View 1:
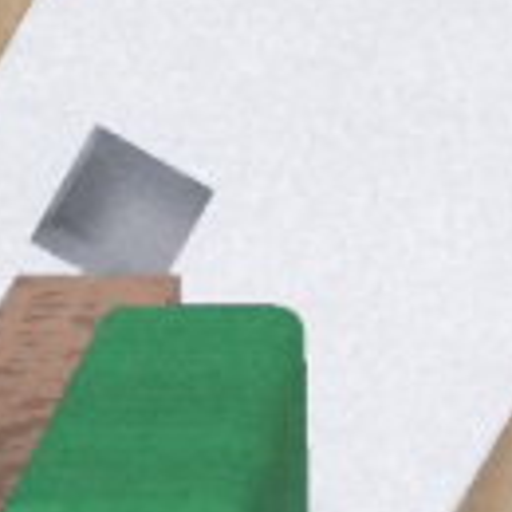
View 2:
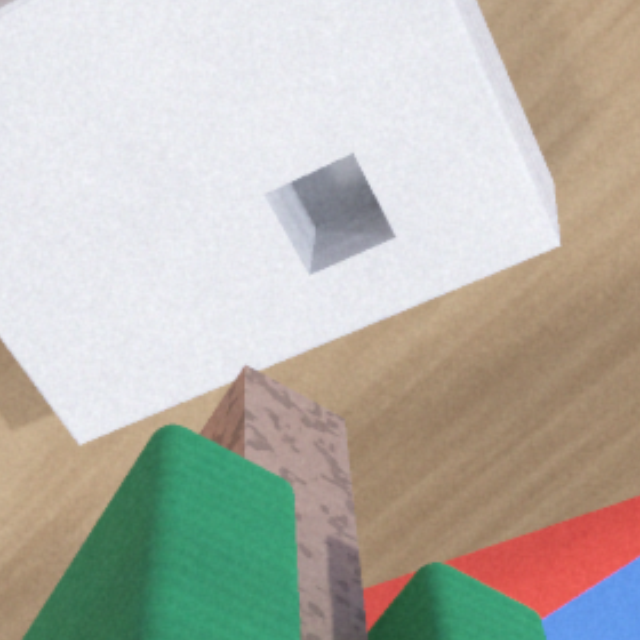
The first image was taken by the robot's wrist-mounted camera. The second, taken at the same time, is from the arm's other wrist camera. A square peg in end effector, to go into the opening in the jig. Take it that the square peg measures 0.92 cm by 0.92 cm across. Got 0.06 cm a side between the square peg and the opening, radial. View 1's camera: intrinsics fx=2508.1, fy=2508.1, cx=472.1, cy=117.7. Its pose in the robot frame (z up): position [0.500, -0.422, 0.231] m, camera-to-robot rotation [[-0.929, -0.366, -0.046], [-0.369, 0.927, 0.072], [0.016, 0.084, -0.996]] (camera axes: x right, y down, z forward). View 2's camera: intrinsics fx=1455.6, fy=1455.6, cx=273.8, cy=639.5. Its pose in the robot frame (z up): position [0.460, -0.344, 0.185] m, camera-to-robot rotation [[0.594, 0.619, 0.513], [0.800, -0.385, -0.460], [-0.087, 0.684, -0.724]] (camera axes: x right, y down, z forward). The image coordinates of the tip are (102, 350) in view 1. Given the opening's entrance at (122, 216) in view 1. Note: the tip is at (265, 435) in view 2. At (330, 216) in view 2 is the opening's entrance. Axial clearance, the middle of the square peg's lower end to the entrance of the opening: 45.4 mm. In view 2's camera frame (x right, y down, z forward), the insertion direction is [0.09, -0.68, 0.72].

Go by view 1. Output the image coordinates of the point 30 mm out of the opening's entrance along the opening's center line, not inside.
(63, 274)

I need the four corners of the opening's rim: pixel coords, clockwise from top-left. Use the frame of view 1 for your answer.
(95, 122), (216, 190), (148, 309), (28, 241)

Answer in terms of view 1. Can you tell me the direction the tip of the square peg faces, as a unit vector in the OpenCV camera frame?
[0.01, -0.22, 0.97]

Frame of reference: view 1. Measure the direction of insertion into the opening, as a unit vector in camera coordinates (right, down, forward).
[-0.02, -0.08, 1.00]

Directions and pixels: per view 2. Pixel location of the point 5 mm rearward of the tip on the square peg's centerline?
(265, 467)

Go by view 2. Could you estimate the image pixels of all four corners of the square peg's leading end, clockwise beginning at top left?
(245, 363), (344, 418), (283, 503), (186, 452)

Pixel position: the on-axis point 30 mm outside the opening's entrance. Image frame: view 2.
(310, 375)

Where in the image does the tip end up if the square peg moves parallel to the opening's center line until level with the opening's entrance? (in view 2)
(305, 177)

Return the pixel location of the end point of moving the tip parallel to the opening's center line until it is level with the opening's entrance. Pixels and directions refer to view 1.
(181, 243)

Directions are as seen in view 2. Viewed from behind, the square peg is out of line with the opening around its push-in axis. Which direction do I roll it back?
Clockwise

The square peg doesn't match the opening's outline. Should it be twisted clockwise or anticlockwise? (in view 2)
clockwise

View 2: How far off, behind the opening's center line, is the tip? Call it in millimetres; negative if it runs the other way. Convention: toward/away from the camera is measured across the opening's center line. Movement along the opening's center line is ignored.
-3.8

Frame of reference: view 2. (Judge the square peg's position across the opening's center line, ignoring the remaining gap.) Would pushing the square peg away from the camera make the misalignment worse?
No

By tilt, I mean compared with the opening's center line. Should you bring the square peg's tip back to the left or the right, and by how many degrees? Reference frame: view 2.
The right, 5°

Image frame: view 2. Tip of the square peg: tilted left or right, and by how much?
Left by 5°

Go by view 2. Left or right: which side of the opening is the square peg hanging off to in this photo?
left

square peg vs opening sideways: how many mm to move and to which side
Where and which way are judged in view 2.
3.1 mm, right

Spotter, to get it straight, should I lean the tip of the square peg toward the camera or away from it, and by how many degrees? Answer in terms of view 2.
Toward the camera, 7°
